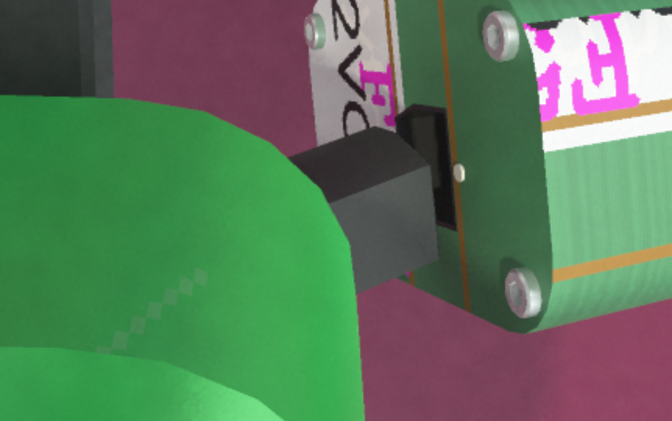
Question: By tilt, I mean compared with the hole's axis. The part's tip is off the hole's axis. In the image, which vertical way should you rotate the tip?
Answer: Down

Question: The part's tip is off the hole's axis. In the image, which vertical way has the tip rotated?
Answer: Up

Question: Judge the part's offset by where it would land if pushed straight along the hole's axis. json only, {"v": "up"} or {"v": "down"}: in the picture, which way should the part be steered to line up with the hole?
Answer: {"v": "up"}

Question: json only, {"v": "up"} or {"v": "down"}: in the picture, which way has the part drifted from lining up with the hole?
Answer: {"v": "down"}

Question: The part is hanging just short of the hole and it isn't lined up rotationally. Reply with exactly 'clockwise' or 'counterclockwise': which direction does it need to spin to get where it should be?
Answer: counterclockwise

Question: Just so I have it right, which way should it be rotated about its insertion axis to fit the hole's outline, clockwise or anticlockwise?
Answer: Anticlockwise

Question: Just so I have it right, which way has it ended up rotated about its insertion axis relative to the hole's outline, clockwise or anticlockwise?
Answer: Clockwise

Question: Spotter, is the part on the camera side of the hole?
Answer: Yes

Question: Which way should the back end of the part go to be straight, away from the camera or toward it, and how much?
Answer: Toward the camera, 3 degrees.

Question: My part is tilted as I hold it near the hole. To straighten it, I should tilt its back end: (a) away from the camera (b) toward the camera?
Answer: b
